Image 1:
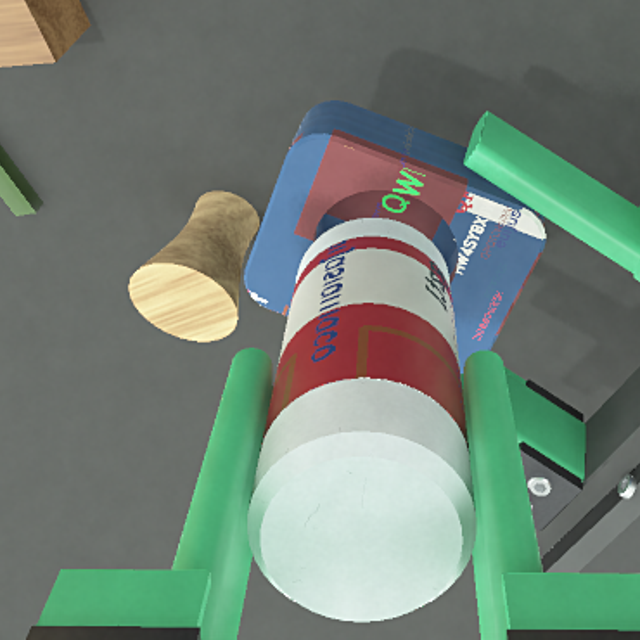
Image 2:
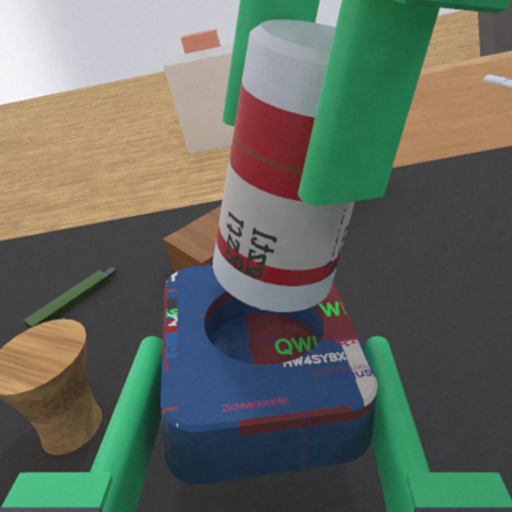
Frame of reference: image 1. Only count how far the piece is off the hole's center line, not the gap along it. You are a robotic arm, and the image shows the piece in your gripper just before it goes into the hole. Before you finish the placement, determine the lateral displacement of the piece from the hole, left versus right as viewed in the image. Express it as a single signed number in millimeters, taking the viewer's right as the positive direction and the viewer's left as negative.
-1.1 mm
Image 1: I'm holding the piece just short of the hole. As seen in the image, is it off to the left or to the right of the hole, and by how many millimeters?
To the left, 1.1 mm
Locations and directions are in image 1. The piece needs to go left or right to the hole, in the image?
Right
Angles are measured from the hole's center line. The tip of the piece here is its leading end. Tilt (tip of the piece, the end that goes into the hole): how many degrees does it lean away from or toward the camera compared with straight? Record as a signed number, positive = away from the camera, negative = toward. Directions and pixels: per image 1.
8°
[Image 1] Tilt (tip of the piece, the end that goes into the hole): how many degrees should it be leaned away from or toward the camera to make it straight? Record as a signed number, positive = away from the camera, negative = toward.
-8°
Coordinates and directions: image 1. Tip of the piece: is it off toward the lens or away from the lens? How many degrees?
Away from the lens, 8°
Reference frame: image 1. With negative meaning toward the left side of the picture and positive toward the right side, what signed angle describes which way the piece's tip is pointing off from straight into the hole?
-5°
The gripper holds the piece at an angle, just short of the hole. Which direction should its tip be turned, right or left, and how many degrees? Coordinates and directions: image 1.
Right, 5 degrees
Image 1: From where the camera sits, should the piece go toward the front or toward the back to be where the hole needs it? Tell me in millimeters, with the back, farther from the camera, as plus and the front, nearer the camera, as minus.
+1.9 mm
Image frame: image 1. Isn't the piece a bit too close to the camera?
Yes
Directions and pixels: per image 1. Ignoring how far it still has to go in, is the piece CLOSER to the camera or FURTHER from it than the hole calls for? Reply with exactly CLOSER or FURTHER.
CLOSER
